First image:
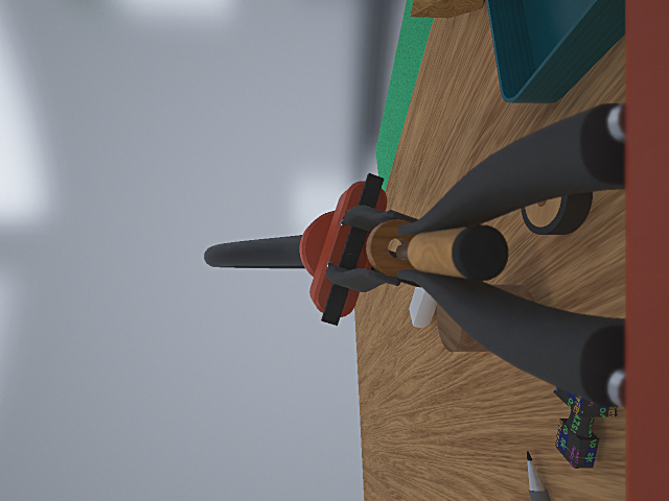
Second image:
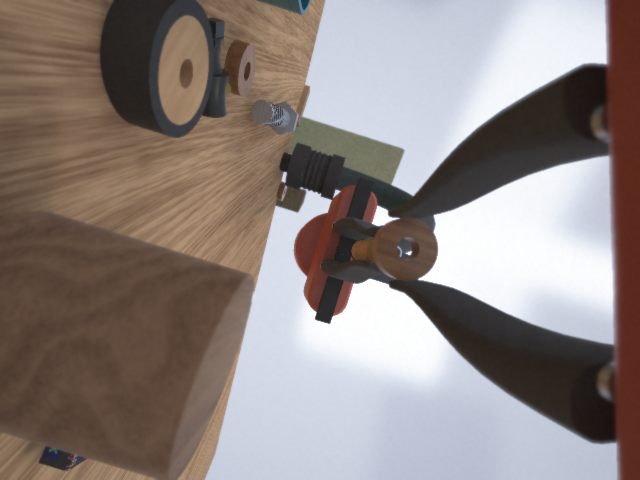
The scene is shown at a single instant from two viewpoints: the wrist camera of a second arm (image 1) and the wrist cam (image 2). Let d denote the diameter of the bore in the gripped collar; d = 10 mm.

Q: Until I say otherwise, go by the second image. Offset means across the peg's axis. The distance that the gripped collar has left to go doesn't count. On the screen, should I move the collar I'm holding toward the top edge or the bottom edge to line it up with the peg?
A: bottom

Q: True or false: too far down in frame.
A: False

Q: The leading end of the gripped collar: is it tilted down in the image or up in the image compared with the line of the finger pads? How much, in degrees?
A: 0.0 degrees

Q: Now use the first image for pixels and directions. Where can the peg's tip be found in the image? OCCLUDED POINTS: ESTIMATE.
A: (402, 251)

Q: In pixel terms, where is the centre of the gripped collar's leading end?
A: (398, 248)

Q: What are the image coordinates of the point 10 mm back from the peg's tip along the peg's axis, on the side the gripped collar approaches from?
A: (395, 251)

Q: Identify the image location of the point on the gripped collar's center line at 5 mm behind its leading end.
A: (395, 248)

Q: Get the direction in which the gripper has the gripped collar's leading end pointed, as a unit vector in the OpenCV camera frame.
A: [0.15, 0.00, -0.99]

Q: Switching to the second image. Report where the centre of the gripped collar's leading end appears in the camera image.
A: (401, 248)

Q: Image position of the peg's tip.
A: (395, 252)

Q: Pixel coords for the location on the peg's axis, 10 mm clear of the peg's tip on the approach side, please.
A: (403, 252)

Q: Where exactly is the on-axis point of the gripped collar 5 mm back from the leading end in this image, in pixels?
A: (405, 248)

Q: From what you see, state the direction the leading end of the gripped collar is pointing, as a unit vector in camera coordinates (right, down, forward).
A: [-0.13, 0.02, 0.99]

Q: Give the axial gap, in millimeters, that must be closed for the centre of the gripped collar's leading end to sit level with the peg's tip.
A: 6 mm

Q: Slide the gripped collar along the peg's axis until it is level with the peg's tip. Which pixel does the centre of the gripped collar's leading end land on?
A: (396, 248)

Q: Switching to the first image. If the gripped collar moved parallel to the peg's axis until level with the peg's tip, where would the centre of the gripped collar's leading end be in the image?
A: (403, 248)

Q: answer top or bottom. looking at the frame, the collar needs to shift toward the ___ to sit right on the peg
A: bottom
